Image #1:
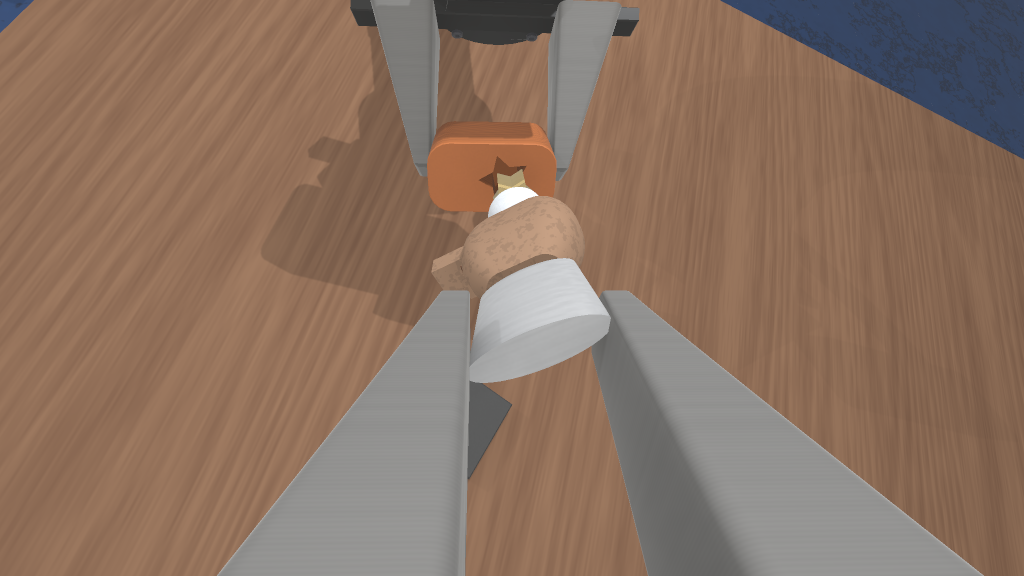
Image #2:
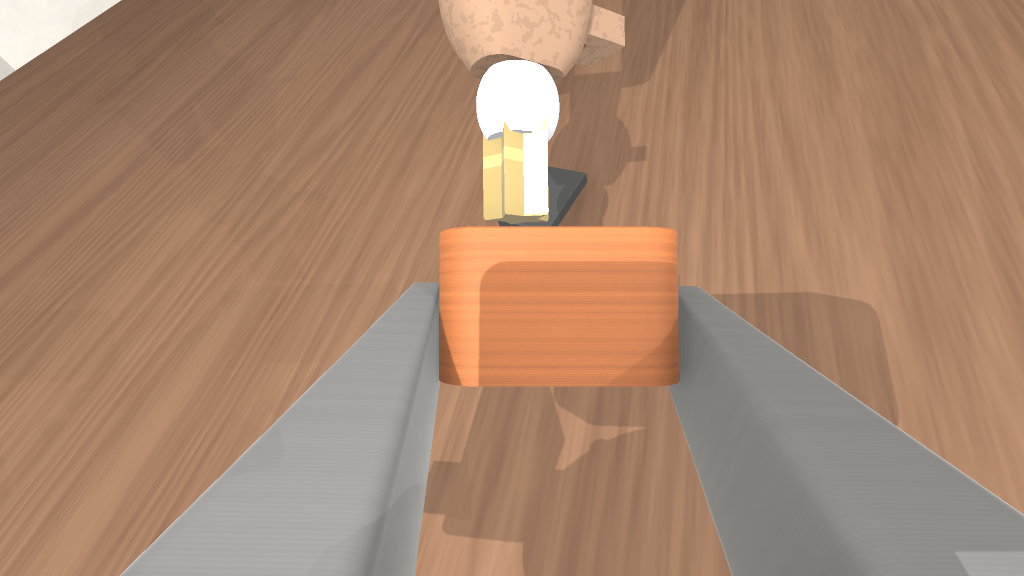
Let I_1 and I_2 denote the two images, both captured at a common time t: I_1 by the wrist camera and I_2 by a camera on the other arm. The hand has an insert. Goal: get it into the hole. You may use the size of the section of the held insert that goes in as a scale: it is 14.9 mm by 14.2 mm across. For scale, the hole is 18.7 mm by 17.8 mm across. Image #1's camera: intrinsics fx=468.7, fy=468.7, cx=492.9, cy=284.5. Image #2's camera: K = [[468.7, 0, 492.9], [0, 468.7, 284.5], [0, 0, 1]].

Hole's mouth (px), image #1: (504, 180)
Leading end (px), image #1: (511, 186)
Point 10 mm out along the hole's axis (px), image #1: (505, 190)
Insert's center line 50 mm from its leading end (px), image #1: (522, 252)
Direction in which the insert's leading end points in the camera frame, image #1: [-0.02, -0.54, 0.84]
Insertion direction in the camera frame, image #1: [-0.01, -0.55, 0.83]
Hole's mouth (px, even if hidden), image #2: (531, 236)
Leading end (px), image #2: (519, 219)
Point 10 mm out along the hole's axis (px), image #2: (531, 190)
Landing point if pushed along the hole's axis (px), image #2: (519, 236)
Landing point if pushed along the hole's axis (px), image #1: (511, 183)

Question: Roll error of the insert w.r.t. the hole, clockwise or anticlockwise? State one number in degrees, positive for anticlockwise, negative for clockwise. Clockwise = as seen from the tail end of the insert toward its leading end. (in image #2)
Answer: 28.5

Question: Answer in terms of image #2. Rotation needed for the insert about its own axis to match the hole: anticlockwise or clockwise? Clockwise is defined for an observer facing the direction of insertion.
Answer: Clockwise

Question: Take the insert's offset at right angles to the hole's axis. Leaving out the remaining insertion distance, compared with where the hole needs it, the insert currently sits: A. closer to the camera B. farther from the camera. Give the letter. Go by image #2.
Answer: B

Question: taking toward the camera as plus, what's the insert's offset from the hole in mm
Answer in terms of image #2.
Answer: -0.8 mm

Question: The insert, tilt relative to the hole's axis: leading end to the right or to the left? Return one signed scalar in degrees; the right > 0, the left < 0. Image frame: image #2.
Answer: 0.5

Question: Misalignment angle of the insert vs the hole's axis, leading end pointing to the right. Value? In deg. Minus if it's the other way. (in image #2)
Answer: 0.5

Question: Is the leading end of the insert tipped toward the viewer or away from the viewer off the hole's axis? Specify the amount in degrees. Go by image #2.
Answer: Away, 0.6 degrees

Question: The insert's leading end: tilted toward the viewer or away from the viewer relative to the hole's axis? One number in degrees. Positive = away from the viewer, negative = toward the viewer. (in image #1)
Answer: 0.4
